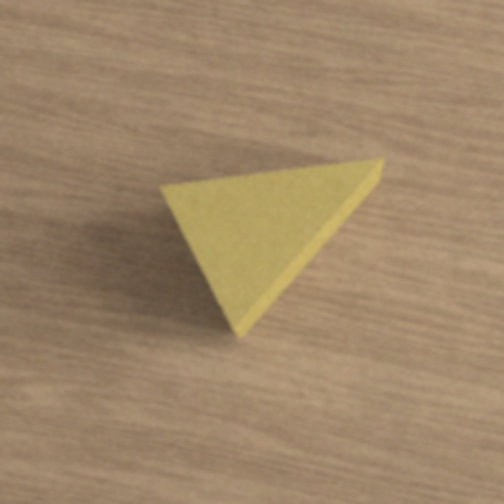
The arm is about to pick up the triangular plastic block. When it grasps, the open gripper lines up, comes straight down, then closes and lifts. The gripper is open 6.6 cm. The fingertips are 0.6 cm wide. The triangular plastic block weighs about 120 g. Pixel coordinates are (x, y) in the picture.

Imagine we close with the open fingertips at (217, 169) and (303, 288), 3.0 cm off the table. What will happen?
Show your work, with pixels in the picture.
Way in: clear.
The fingers overlap it by 1.2 cm from their tips.
Width at the pads: 5.0 cm
Once gripped, the pads press on it about 20° from head-on.
Weight: about 120 g
Center of mass: (262, 232), 0.1 cm horizontally from the middle of where it's gripped
The pads can hold that.
Answer: It's held firmly, and lifts cleanly.
